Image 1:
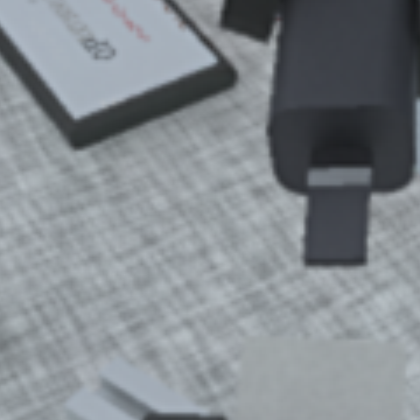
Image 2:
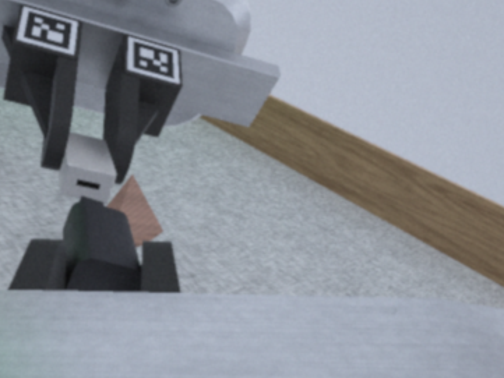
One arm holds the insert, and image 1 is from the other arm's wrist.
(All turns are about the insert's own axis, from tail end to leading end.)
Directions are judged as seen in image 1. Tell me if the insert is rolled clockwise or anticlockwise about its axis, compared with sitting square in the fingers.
Anticlockwise
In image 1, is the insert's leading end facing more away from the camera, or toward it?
Toward
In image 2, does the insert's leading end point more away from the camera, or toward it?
Away
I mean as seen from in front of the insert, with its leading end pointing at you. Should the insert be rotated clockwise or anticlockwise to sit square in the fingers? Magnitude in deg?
Clockwise, 20°
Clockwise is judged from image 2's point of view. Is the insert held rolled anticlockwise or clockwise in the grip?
Clockwise
